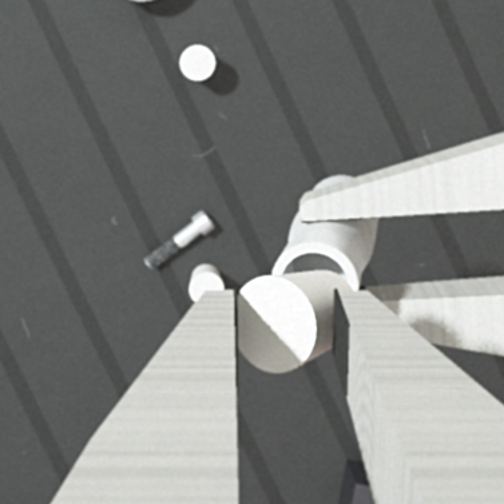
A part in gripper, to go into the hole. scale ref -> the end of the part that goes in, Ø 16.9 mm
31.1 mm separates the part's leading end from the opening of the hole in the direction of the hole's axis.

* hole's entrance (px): (314, 285)
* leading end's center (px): (324, 307)
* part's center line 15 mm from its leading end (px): (293, 317)
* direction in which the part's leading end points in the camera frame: [0.51, 0.06, 0.86]
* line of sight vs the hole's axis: 17 degrees
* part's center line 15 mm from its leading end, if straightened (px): (317, 330)
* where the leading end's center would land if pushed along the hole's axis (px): (335, 270)
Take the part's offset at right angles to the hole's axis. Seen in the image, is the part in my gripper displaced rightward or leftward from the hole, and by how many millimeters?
Rightward, 4 mm
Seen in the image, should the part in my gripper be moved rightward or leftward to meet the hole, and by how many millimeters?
Leftward, 4 mm
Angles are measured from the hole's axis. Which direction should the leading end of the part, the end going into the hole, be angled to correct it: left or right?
left
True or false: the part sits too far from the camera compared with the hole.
False
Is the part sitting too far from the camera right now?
No
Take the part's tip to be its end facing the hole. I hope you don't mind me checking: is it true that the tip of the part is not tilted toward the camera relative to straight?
Yes
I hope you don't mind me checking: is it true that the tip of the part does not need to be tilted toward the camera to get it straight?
No
